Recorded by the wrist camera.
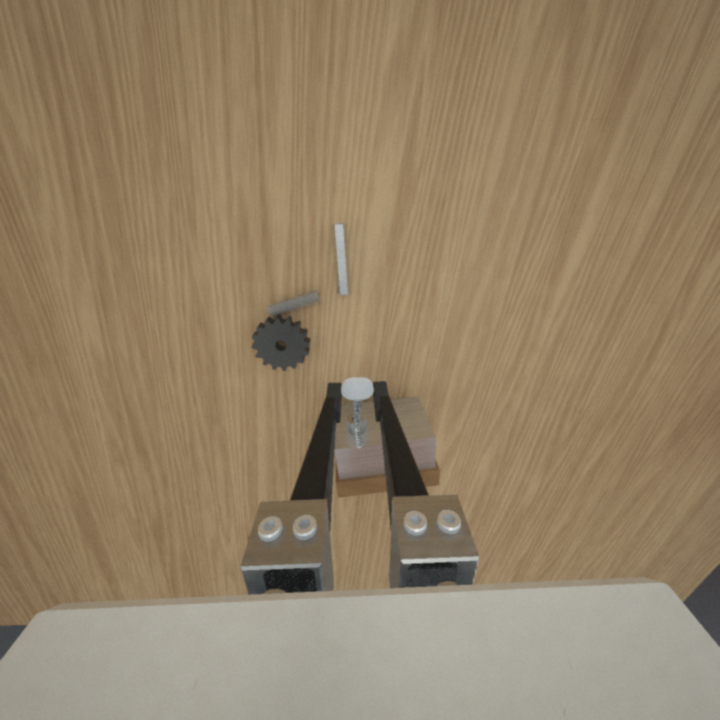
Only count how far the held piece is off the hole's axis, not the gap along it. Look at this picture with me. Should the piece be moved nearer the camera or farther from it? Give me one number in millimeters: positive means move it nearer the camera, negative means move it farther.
-25.5 mm
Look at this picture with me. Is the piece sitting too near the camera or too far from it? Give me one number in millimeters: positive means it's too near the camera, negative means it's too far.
+25.5 mm
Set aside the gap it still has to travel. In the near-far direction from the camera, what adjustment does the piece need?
Move it farther from the camera.
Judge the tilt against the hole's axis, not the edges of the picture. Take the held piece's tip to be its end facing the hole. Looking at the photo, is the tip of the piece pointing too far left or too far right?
It's pointing too far left.
